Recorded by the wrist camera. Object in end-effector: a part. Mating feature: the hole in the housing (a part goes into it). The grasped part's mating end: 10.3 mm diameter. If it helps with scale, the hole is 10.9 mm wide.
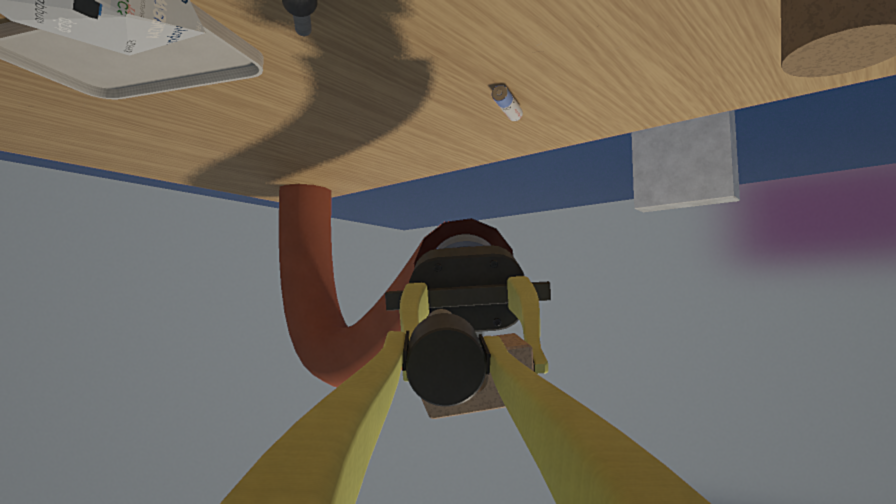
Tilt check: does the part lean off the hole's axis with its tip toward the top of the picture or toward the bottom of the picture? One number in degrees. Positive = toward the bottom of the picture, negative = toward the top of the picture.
+3
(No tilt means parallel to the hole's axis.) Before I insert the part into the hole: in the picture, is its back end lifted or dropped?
Lifted
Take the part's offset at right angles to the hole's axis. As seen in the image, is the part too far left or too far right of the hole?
Too far left
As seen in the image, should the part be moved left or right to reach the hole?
Right
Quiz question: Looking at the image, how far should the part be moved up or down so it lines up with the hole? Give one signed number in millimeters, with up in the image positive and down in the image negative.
-22 mm
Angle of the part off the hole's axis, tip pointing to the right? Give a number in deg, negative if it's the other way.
+10
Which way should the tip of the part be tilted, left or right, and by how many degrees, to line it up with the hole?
Left, 10 degrees
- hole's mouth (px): [473, 379]
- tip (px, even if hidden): [440, 323]
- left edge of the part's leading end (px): [428, 323]
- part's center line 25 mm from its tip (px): [443, 341]
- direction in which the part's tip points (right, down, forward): [-0.04, -0.08, 1.00]
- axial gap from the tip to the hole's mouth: 0.003 m
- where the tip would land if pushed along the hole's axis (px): [439, 321]
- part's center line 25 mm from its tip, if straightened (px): [458, 345]
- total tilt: 11°
